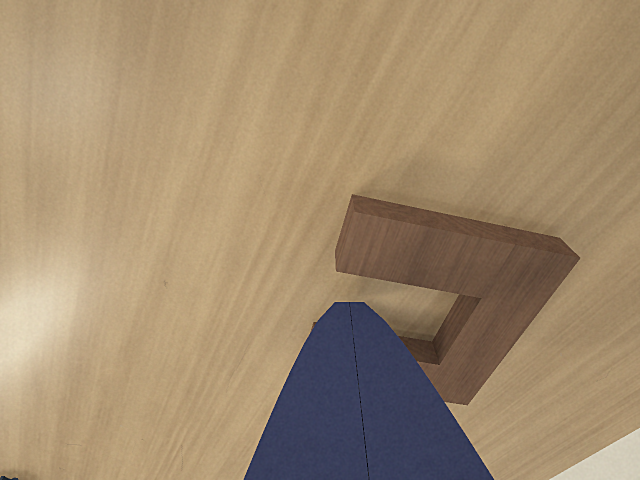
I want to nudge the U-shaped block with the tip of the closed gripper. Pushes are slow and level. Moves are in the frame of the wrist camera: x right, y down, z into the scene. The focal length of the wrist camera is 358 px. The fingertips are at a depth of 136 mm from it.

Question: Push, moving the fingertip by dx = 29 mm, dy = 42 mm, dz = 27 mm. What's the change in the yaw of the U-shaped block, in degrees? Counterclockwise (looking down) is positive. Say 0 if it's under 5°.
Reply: 37

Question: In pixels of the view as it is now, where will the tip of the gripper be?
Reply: [407, 389]

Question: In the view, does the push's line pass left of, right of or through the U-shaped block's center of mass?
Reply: Left of it
